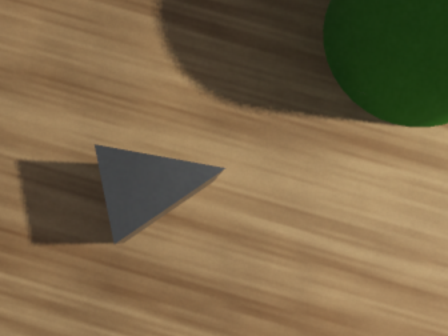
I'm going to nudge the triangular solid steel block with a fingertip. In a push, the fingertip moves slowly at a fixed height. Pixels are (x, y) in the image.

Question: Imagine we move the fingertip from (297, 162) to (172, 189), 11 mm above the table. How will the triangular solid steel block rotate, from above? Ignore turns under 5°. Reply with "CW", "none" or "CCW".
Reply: none
